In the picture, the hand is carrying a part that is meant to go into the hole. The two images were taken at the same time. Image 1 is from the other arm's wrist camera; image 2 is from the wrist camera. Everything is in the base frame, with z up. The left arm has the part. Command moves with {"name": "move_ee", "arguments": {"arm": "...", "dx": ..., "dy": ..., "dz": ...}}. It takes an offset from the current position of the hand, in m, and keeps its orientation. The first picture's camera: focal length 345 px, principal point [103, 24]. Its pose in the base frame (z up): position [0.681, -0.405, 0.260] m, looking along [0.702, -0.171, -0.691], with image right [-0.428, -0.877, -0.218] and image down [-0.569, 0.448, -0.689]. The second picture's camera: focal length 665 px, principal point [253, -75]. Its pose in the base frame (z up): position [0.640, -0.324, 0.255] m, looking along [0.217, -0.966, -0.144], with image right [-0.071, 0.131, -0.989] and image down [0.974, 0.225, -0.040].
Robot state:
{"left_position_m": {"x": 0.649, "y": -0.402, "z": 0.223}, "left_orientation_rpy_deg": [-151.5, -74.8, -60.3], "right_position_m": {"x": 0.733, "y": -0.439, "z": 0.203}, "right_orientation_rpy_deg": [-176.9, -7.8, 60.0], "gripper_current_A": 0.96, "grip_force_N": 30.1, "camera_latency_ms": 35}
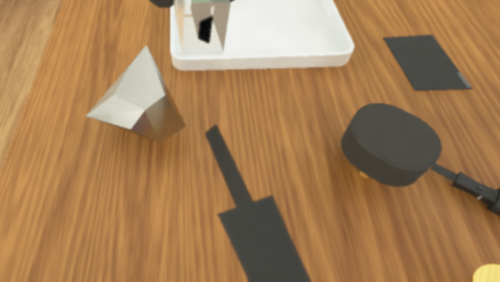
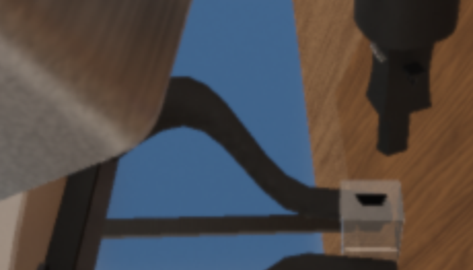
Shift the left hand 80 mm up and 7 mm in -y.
{"name": "move_ee", "arguments": {"arm": "left", "dx": 0.000, "dy": -0.007, "dz": 0.080}}
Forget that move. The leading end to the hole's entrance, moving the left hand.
{"name": "move_ee", "arguments": {"arm": "left", "dx": 0.018, "dy": -0.012, "dz": -0.002}}
